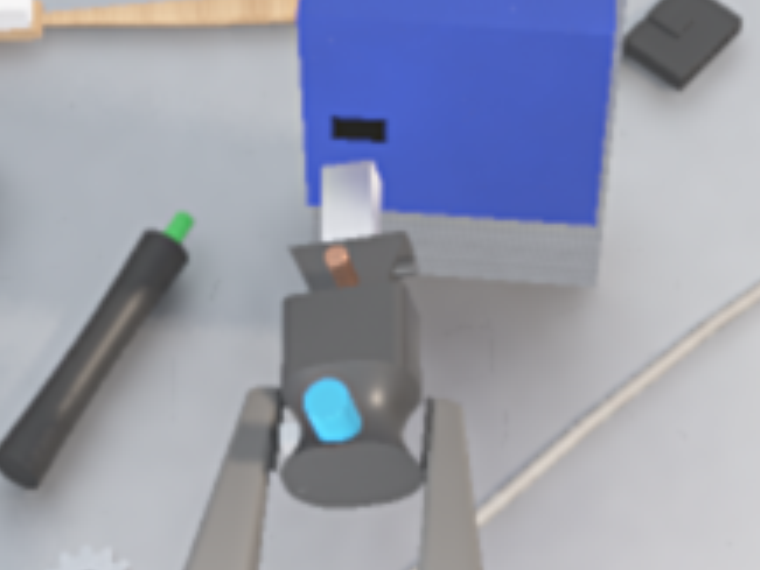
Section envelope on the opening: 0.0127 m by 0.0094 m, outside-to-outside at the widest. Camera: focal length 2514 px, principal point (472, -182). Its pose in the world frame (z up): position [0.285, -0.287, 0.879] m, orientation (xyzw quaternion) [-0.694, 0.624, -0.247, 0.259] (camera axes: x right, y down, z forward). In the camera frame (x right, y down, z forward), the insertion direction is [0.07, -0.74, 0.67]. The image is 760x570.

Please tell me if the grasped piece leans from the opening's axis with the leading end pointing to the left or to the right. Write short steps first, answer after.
Leading end at (351, 172)
50 mm back along its center line: (351, 373)
If it were straight, that would be at (326, 372)
The difference has a component of 25.6 px to the right
At about 4.8 px/mm, that's 25.6 / 4.8 = 5.3 mm
Its rear end leans asin(5.3 / 50) = 6° that way, so its leading end points to the left
=> Left
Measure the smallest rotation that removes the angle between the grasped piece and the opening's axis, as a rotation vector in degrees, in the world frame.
[0, 0, -6]
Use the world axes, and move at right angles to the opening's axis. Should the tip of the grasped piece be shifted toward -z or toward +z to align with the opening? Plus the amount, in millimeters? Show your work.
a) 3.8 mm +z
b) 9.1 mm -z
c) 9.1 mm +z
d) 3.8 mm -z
Move to the right ≈ 0.4 mm, along [0.03, -1.00, -0.09]
Move away from the viewer ≈ 3.8 mm, along [0.00, 0.09, -1.00]
z: 0.4 × -0.09 + 3.8 × -1.0 = -3.8 mm
=> d
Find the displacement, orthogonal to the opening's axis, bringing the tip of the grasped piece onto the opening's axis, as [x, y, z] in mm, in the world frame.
[0.0, -0.1, -3.9]
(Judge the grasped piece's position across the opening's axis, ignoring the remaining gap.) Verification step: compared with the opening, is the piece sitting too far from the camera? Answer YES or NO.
NO
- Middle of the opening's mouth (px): (358, 129)
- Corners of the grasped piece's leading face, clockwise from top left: (324, 166), (370, 160), (378, 178), (332, 185)
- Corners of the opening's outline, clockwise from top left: (330, 115), (386, 119), (386, 143), (331, 139)
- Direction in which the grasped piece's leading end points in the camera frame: [-0.03, -0.75, 0.67]
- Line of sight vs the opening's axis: 55°
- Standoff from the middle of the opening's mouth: 14.3 mm
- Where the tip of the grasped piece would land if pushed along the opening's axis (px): (357, 119)
